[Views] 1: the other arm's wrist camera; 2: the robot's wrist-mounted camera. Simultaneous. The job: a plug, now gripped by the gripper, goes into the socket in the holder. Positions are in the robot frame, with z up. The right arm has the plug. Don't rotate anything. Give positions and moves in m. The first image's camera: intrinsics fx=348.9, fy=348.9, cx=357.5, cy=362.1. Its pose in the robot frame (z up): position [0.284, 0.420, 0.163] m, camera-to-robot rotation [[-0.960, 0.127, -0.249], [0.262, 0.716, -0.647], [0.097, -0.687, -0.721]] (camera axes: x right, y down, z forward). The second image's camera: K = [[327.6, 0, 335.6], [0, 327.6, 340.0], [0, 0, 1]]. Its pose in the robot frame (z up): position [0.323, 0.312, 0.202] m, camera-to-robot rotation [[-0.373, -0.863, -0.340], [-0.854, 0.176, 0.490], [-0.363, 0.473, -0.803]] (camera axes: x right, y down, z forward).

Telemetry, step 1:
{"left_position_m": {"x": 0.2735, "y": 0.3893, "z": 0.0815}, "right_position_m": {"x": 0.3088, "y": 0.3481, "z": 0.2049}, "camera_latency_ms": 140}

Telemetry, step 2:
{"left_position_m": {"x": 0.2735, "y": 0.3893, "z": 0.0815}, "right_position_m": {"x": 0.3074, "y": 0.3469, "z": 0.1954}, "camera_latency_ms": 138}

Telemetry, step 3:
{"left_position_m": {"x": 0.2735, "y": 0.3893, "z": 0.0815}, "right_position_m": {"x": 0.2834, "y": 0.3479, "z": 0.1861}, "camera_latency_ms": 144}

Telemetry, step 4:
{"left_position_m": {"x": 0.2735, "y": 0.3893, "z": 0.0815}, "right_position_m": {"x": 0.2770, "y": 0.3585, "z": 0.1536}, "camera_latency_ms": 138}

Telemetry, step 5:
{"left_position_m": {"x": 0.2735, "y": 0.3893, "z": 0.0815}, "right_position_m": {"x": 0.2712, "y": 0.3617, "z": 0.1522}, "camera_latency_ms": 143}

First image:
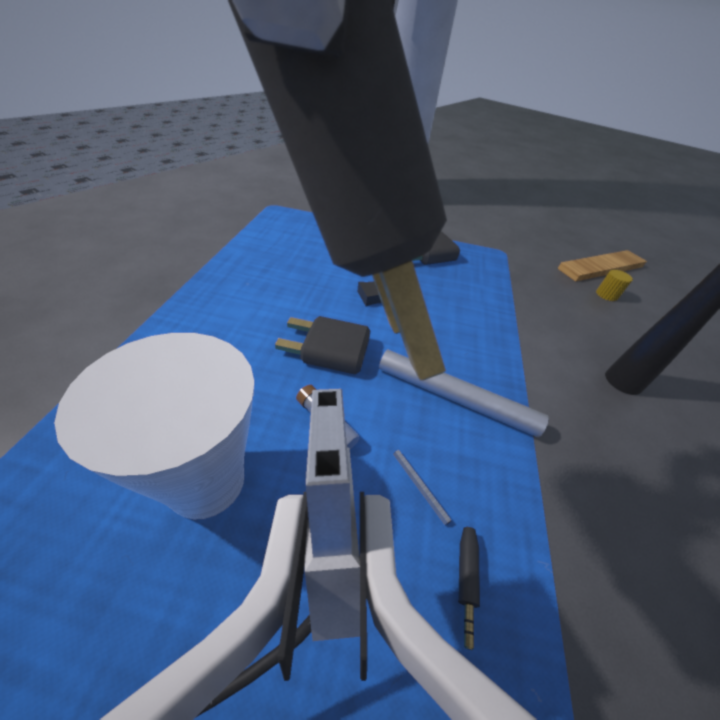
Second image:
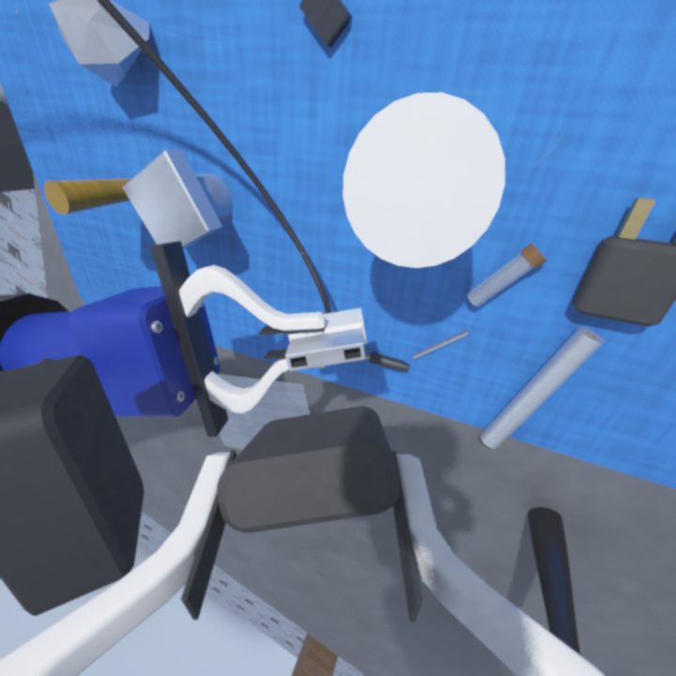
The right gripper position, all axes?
{"x": 0.2712, "y": 0.3617, "z": 0.1522}

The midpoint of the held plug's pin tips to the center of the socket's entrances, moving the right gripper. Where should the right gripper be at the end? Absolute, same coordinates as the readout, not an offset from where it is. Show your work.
Now at {"x": 0.2712, "y": 0.3617, "z": 0.1522}
Move by {"x": 0.0155, "y": 0.0018, "z": -0.0191}
x: 0.2712 + 0.0155 = 0.2867
y: 0.3617 + 0.0018 = 0.3635
z: 0.1522 - 0.0191 = 0.1331
Answer: {"x": 0.2867, "y": 0.3635, "z": 0.1331}

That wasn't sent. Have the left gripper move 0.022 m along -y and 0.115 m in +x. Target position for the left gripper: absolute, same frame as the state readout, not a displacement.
{"x": 0.3885, "y": 0.3673, "z": 0.0815}

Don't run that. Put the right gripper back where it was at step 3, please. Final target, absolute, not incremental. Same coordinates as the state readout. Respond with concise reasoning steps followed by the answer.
Now at {"x": 0.2712, "y": 0.3617, "z": 0.1522}
Move by {"x": 0.0122, "y": -0.0138, "z": 0.0339}
x: 0.2712 + 0.0122 = 0.2834
y: 0.3617 - 0.0138 = 0.3479
z: 0.1522 + 0.0339 = 0.1861
Answer: {"x": 0.2834, "y": 0.3479, "z": 0.1861}
